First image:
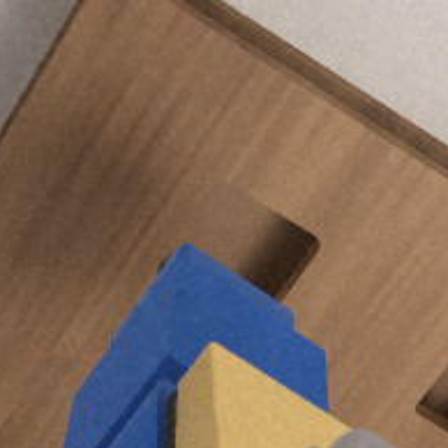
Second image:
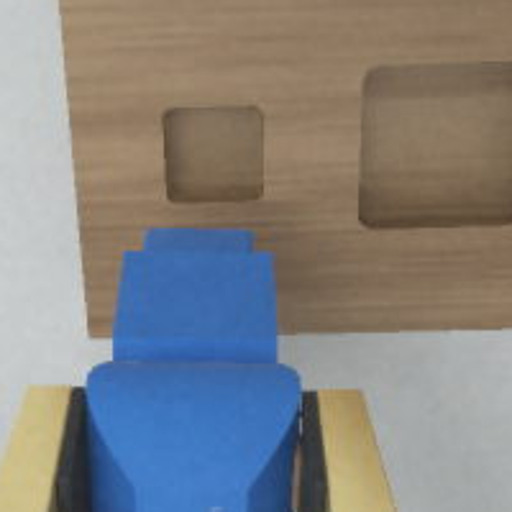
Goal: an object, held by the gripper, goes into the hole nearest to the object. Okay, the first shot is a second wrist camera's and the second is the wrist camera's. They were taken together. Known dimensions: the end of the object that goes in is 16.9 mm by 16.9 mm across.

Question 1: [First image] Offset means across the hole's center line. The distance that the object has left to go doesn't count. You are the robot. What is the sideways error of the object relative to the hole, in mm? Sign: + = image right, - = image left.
-4.5 mm
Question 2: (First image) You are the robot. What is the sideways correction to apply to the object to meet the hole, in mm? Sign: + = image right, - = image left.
+4.5 mm
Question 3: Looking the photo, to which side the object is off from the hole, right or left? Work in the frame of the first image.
Left
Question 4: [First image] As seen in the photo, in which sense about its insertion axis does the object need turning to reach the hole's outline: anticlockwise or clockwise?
anticlockwise
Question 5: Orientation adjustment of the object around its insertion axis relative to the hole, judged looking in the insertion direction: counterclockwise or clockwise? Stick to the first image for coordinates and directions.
counterclockwise
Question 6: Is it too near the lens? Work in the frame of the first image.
Yes
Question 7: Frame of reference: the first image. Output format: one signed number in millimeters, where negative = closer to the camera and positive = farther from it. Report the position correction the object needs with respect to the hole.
5.7
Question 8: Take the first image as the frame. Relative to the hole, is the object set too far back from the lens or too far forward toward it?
Too far forward toward the lens, 5.7 mm.
